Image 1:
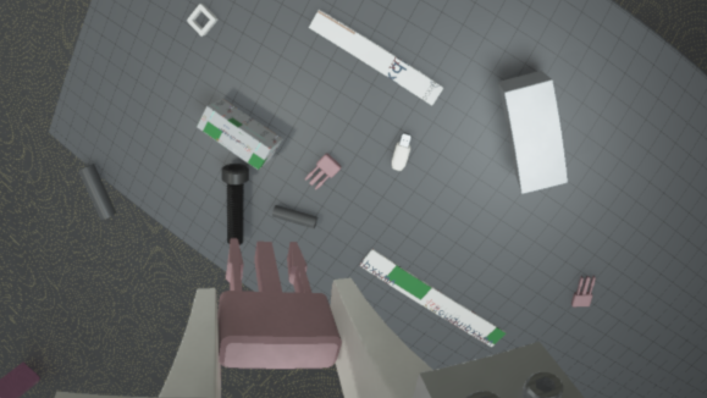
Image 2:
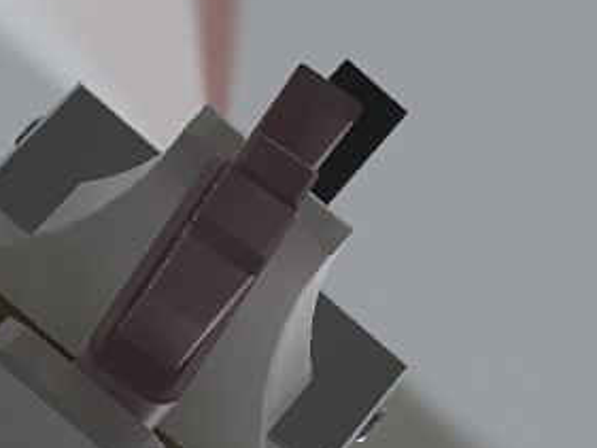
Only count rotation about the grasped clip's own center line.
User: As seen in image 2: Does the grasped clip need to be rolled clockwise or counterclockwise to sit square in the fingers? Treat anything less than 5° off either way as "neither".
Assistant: Clockwise
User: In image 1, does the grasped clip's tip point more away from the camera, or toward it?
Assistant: Away
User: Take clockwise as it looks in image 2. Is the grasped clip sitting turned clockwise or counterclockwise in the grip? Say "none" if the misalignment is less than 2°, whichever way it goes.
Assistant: Counterclockwise
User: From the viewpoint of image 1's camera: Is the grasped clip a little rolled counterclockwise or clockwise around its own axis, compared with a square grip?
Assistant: Clockwise
